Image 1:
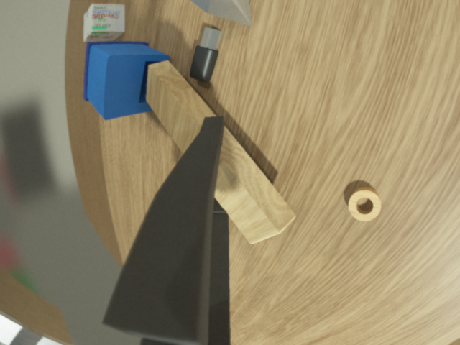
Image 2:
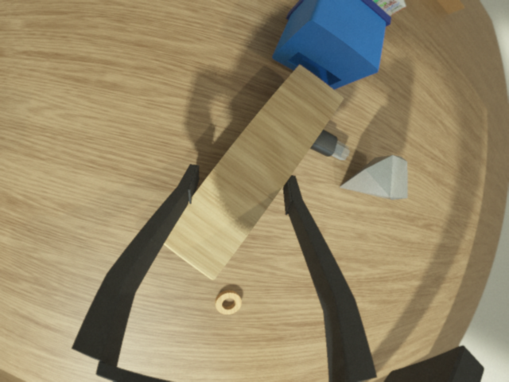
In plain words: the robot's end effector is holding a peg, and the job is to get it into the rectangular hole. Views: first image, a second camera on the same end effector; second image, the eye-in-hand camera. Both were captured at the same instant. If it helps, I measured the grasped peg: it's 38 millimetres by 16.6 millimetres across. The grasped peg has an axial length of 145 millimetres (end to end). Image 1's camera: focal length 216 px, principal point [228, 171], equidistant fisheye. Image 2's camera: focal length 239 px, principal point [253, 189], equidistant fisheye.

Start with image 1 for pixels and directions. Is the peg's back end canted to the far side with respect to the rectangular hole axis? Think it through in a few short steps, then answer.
If it were straight, the peg would be seen about 39° from end-on
It's seen about 48° from end-on
Its back end leans 48 - 39 = 9° to the far side, so its tip points to the near side
Answer: Yes
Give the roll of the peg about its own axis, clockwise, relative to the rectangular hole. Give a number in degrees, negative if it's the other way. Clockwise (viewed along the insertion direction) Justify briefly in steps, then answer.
Across its tip, its midline runs from [147, 82] to [163, 78]
Matched to the rectangular hole, that would run from [148, 80] to [162, 79]
So it's rolled about 16° counterclockwise
Answer: -16
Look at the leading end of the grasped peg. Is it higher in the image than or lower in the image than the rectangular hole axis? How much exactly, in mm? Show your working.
Tip at [155, 80], rectangular hole at [150, 82]
Gap along the axis ≈ 11.7 mm
Pushed straight in, it lands at [148, 76]
Its miss has a component of 4.2 px toward the top of the picture
Scale that way ≈ 1.16 px/mm
Offset = 4.2 / 1.16 = 3.6 mm
Answer: Higher, 3.6 mm
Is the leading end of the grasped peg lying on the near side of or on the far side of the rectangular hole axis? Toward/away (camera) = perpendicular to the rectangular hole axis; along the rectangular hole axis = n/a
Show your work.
Image 1: tip at [155, 80], rectangular hole at [150, 82]
Image 2: tip at [318, 85], rectangular hole at [314, 70]
Let g be the gap along the axis, d the offset away from image 1's camera, and s the offset downward in image 1
s ≈ -3.7 mm
In image 1 it looks 3.0 mm out along the axis: 0.61 g + 0.79 d + 0.01 s = 3.0
In image 2 it looks 6.3 mm across the axis (right is positive): -0.8 d - 0.6 s = 6.3
Solving: g = 11.6 mm, d = -5.1 mm
Answer: Near side
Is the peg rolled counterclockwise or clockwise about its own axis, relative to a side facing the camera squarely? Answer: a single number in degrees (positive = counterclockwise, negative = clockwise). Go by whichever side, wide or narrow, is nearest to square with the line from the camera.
-31
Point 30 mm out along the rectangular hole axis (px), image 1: [169, 94]
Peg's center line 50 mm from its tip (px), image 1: [187, 121]
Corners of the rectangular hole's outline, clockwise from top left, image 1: [145, 61], [162, 61], [154, 100], [138, 103]
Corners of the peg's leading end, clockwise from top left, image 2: [301, 65], [342, 96], [334, 104], [296, 75]
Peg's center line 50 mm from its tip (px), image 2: [280, 136]
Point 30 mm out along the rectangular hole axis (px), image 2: [302, 103]
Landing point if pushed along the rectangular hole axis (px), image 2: [322, 72]
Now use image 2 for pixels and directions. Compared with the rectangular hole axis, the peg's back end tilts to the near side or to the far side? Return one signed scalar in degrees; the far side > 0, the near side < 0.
-7
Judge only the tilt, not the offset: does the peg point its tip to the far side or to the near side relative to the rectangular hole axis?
Far side
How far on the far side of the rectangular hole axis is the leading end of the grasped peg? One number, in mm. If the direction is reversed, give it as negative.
-0.1
